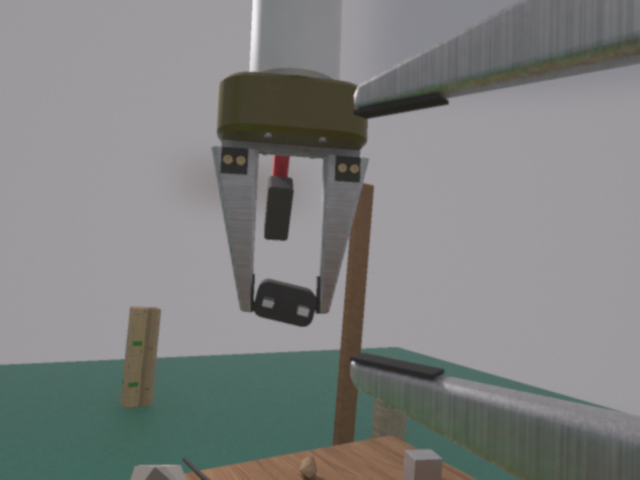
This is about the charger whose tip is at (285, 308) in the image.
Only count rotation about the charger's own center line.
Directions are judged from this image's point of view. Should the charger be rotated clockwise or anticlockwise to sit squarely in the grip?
Anticlockwise
